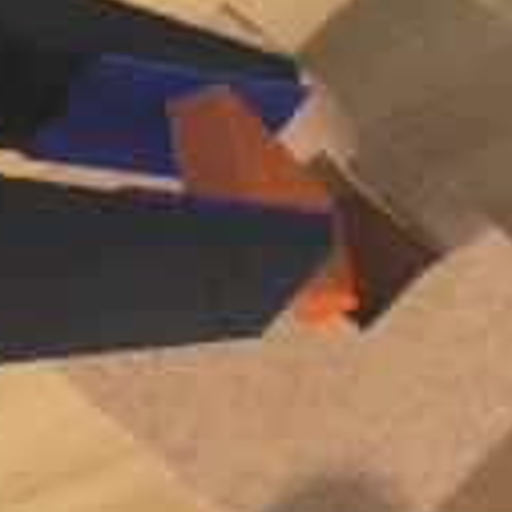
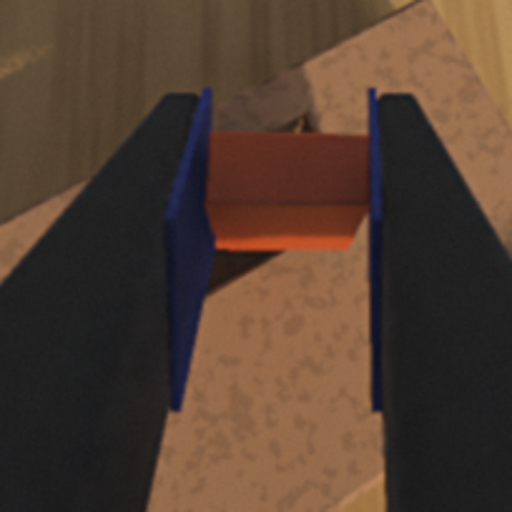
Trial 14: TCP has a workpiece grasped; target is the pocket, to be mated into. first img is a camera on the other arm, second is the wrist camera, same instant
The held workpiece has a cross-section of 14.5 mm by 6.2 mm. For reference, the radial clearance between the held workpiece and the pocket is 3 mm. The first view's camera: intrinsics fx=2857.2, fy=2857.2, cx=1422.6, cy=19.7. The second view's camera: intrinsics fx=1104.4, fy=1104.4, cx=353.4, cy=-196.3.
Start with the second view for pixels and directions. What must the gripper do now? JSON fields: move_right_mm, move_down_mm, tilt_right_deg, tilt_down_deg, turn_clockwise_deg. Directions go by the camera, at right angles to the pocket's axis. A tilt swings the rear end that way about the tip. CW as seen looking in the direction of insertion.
{"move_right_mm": -3.5, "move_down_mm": -2.5, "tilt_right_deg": 2, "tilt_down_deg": -1, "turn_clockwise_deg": -30}
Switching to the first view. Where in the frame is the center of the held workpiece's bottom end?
(319, 261)
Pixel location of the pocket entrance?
(342, 235)
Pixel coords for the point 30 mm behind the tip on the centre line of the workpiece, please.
(206, 150)
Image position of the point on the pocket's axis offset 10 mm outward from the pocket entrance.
(311, 202)
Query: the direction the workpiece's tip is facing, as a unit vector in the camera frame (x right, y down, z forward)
[0.04, 0.45, 0.89]
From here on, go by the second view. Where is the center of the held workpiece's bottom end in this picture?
(283, 220)
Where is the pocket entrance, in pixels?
(252, 201)
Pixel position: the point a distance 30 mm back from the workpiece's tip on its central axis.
(289, 168)
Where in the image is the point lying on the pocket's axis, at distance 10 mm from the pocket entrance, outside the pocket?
(255, 183)
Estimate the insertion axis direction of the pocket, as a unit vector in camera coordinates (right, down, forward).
[-0.10, 0.50, 0.86]
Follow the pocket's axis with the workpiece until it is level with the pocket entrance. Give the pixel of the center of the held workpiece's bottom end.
(282, 224)
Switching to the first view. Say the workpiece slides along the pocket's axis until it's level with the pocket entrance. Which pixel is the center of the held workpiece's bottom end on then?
(327, 269)
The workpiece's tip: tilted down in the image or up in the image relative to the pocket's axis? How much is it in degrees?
down, 1 degree
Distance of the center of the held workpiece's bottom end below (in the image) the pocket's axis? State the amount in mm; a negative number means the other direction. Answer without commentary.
4.1
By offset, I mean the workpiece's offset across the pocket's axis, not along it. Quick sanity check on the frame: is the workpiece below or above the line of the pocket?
Below
